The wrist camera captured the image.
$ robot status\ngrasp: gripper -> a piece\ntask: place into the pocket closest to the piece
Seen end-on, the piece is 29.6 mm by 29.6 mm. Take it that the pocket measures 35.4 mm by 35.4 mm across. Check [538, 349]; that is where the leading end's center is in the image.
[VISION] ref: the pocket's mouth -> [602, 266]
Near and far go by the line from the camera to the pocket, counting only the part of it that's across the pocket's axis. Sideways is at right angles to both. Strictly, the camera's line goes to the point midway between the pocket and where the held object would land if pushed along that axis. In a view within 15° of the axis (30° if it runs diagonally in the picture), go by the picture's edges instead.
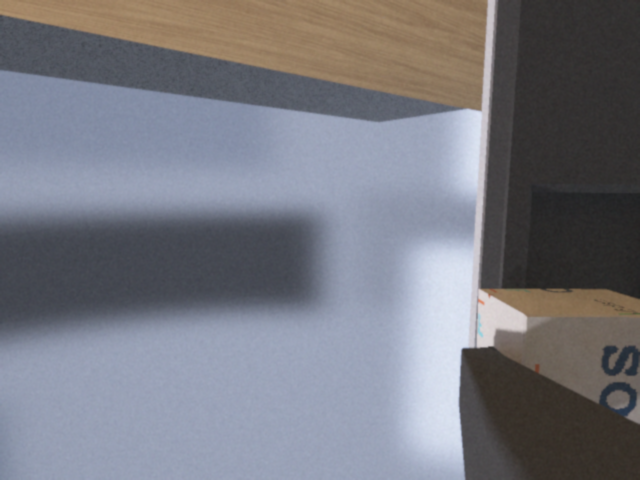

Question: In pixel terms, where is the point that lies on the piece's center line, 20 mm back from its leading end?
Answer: [591, 386]
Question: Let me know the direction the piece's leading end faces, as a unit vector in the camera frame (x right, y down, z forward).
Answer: [0.01, -0.08, 1.00]
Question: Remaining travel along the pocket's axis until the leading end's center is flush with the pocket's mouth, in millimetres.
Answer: 3.0 mm
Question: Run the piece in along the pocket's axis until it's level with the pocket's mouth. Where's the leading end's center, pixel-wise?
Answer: [531, 345]
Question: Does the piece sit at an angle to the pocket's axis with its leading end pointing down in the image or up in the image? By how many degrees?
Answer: Down, 1 degree
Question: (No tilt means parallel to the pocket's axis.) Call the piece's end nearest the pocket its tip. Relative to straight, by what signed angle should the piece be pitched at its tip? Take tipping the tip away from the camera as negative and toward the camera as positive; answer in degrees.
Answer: +4°
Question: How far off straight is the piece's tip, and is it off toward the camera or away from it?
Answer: 4°, away from the camera
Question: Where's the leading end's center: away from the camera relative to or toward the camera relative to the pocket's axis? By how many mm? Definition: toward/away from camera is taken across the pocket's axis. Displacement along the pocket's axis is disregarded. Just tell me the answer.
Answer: Toward, 6.7 mm
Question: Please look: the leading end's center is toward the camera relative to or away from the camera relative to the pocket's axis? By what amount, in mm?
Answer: Toward, 6.7 mm
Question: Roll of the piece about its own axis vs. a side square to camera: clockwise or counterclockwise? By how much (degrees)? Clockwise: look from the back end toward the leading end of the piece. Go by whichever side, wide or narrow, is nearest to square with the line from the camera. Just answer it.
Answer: Counterclockwise, 34 degrees
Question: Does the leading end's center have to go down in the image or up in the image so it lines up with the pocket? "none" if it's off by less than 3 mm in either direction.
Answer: Up
